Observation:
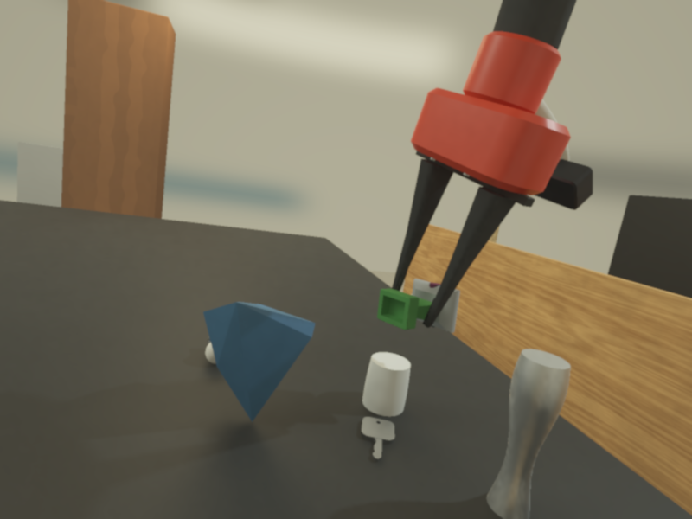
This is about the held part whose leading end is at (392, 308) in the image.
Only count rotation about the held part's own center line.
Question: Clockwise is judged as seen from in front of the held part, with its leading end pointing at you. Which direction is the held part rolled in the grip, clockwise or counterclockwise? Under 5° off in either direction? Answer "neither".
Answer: counterclockwise
